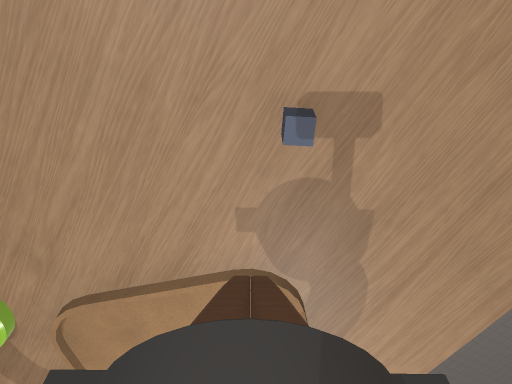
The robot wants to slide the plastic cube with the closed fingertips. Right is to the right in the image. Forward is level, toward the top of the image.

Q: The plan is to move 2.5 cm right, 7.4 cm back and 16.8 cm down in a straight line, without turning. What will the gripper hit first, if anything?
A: Nothing
